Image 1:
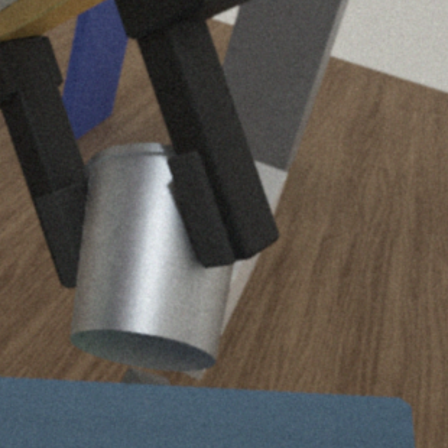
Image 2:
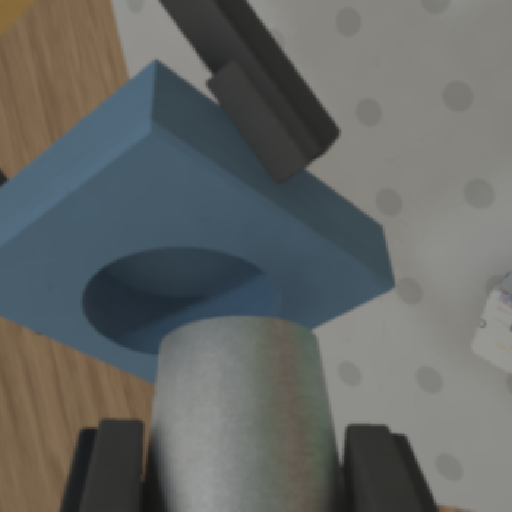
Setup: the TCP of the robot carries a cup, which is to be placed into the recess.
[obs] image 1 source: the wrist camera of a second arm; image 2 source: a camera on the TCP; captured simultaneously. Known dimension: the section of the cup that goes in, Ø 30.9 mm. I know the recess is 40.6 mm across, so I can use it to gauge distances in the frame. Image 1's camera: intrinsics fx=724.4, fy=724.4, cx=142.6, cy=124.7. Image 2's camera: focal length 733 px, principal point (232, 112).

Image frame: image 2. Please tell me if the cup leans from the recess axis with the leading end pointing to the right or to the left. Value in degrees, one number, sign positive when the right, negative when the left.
-0.2

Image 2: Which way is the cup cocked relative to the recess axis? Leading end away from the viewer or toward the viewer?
toward

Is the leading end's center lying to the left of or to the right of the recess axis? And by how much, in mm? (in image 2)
11.4 mm right

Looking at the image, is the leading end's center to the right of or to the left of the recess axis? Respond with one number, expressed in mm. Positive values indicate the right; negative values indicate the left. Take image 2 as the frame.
11.4

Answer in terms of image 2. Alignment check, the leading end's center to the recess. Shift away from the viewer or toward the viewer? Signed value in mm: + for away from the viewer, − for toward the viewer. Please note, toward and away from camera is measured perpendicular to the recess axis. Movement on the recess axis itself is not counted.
0.4
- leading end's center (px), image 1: (142, 351)
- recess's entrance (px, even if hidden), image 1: (184, 399)
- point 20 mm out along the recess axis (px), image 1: (186, 295)
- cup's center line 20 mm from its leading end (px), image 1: (156, 261)
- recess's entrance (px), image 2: (182, 307)
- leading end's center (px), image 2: (239, 347)
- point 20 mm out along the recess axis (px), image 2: (179, 402)
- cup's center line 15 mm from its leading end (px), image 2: (241, 428)
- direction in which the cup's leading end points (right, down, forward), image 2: [-0.02, -0.79, 0.61]
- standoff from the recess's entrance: 9.3 mm
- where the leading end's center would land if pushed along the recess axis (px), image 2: (238, 305)
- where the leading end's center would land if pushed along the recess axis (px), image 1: (140, 398)
